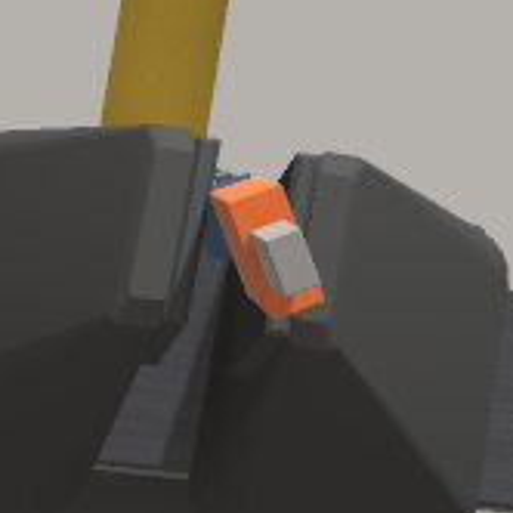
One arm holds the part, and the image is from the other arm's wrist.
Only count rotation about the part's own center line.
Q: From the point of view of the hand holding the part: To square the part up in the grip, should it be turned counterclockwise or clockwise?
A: counterclockwise

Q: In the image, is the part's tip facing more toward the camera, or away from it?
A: toward

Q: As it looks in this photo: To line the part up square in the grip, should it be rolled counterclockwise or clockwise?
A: clockwise

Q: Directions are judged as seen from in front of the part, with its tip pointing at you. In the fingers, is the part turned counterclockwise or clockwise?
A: counterclockwise

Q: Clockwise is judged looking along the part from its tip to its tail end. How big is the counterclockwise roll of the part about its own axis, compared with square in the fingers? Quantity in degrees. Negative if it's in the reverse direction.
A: 30.3
